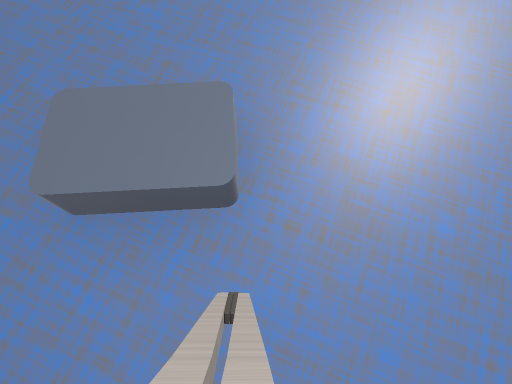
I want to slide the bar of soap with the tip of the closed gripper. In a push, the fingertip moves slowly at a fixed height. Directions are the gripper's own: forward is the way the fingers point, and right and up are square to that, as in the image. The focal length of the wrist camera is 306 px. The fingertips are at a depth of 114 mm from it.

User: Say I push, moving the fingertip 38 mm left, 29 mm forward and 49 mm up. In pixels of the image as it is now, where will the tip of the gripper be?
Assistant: (152, 162)

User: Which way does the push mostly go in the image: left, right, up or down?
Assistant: up

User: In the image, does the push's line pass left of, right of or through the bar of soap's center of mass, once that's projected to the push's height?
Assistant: Through it

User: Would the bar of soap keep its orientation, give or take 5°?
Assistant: Yes
